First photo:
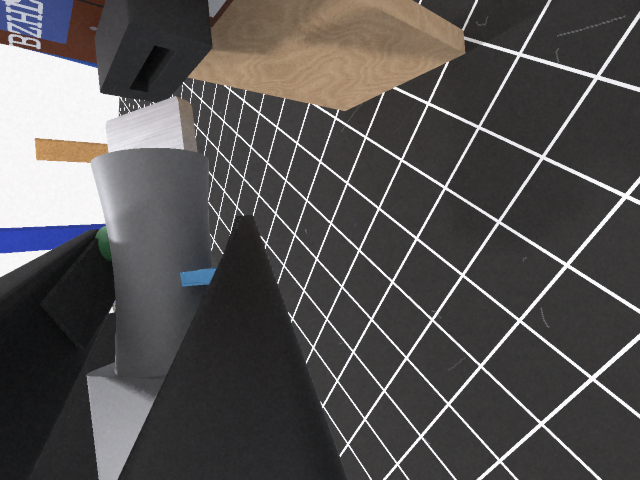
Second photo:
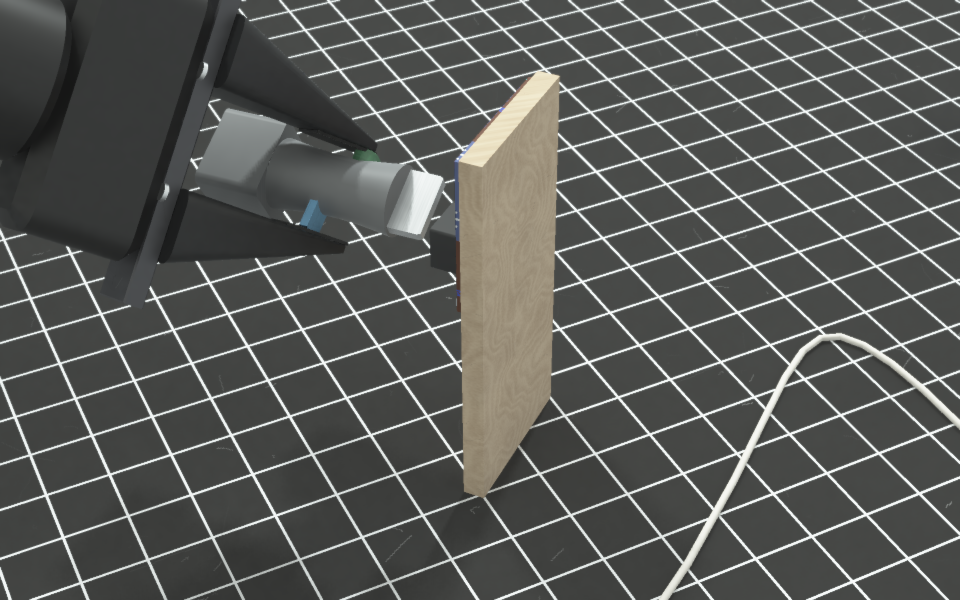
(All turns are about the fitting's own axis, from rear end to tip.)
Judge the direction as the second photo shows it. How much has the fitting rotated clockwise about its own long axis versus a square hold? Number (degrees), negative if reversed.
+19
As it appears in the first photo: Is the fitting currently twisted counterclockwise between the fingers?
Yes
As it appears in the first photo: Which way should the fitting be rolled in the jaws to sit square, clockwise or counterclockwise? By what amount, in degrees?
19° clockwise
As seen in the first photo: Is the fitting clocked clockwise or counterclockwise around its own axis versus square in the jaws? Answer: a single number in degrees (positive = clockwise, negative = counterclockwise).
-19
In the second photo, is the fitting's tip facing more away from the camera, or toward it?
Toward
